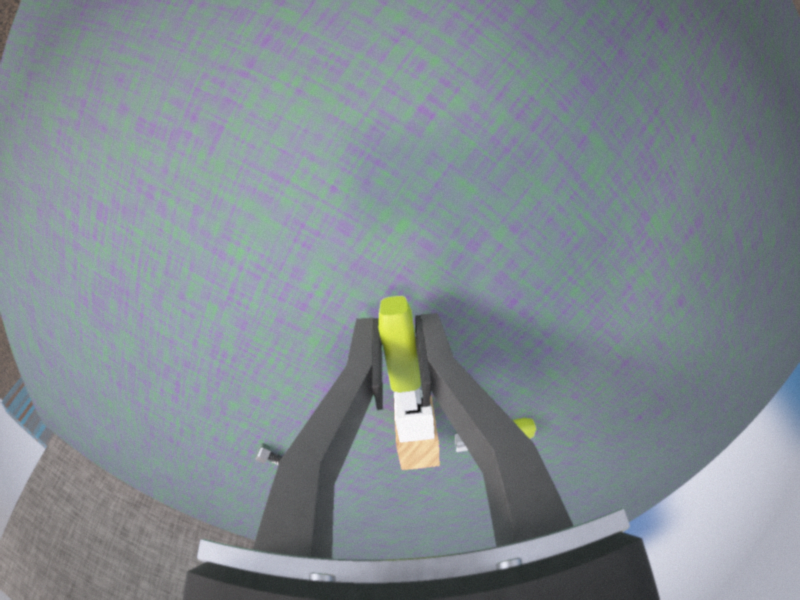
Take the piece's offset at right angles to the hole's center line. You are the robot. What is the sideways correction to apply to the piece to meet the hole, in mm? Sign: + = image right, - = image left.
+1.6 mm
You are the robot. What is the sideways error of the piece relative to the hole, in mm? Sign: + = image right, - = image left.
-1.6 mm
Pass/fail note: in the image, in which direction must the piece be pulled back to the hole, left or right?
Right
